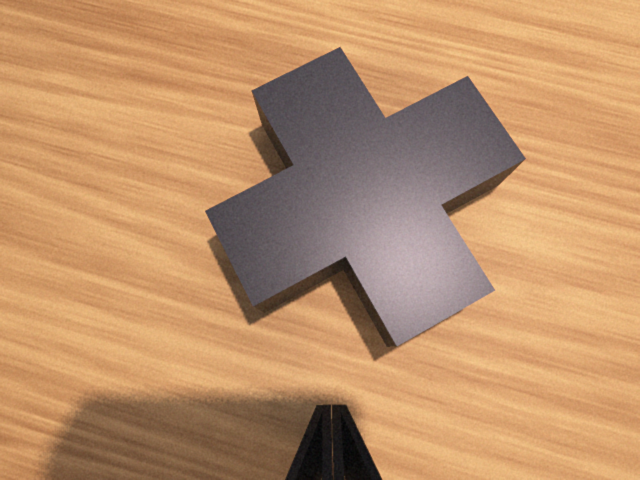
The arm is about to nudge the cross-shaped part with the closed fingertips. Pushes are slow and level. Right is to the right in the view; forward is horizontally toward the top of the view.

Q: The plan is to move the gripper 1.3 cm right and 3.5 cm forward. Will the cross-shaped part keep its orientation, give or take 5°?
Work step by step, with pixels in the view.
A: The push goes from [332, 432] to [383, 285].
In the view, it goes mostly up.
The center of mass is at [363, 197].
The push's line passes right of the center of mass.
Pushing up, right of the center of mass, turns it counterclockwise.
Answer: No
